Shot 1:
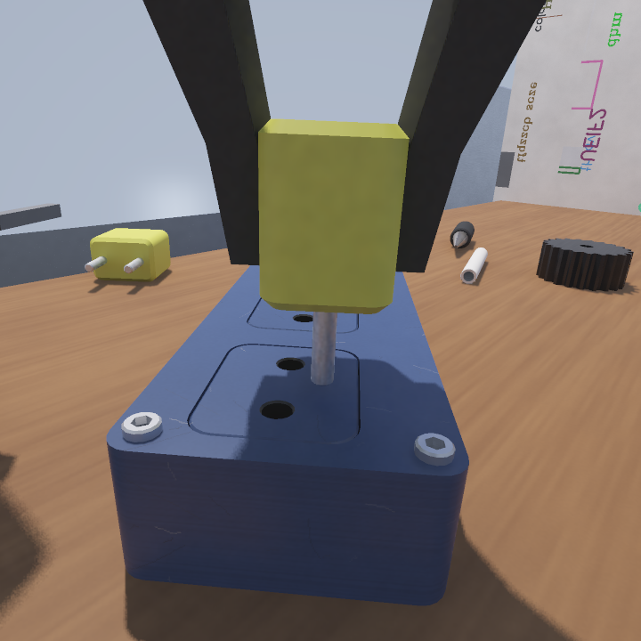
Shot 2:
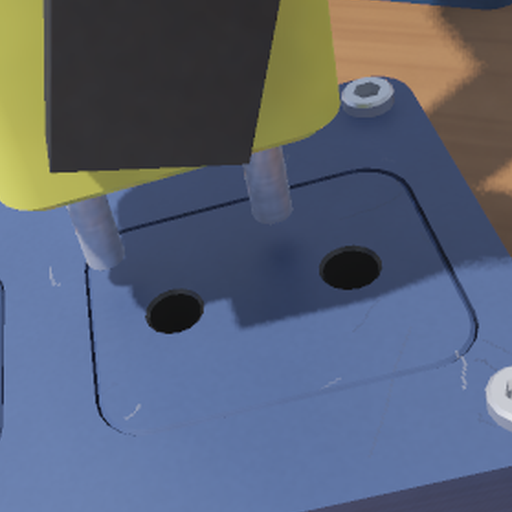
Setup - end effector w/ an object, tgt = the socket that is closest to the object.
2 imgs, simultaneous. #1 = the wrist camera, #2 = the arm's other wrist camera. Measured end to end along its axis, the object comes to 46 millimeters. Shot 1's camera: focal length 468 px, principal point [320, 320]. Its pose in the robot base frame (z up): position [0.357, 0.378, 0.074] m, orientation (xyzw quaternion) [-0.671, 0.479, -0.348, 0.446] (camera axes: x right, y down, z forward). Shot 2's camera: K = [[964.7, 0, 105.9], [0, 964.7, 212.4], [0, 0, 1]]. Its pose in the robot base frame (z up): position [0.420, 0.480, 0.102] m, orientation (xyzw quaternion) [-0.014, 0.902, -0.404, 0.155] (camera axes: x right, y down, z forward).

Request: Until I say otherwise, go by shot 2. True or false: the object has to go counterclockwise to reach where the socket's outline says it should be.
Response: False.

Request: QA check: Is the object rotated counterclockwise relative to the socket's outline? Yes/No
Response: Yes

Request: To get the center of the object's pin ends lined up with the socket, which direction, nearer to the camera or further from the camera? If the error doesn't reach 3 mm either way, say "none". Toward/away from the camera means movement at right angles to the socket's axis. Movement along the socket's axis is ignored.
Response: nearer

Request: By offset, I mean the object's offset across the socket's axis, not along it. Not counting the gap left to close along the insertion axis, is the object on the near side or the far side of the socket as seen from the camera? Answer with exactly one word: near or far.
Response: far

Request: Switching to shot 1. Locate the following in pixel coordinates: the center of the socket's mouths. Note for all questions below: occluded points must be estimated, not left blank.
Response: [284, 384]

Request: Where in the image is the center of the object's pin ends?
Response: [323, 359]

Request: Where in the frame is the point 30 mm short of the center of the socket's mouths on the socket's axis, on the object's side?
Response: [286, 237]

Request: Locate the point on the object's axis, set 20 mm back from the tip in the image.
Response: [327, 268]

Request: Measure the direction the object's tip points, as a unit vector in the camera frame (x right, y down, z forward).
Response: [-0.04, 0.93, 0.38]

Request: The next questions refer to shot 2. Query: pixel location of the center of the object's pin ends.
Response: [189, 236]

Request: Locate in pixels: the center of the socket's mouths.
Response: [261, 289]

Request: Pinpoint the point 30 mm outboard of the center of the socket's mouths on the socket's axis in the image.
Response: [203, 52]

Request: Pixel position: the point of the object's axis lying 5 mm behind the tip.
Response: [180, 203]

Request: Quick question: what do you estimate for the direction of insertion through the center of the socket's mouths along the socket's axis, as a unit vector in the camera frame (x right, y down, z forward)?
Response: [0.27, 0.73, 0.63]

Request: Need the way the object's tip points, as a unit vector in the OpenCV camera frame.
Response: [0.25, 0.74, 0.63]

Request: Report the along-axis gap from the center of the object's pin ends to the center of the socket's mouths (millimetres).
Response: 3.2

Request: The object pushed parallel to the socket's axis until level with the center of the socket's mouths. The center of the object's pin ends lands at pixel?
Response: [195, 257]

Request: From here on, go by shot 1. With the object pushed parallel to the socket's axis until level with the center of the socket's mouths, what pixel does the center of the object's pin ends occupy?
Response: [322, 373]
